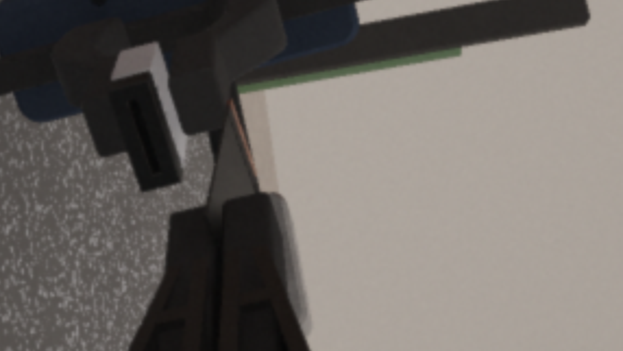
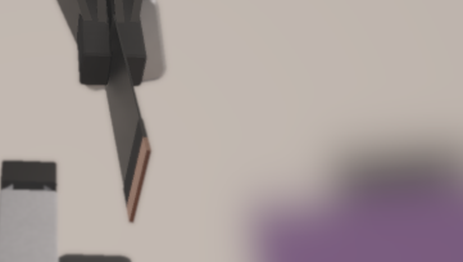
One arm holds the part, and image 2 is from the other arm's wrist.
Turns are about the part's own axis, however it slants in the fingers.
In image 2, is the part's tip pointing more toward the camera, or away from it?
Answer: Toward
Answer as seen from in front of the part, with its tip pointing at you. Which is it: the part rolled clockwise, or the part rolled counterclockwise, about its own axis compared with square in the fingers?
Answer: Clockwise
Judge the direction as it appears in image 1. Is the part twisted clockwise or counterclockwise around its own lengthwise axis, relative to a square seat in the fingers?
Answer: Counterclockwise
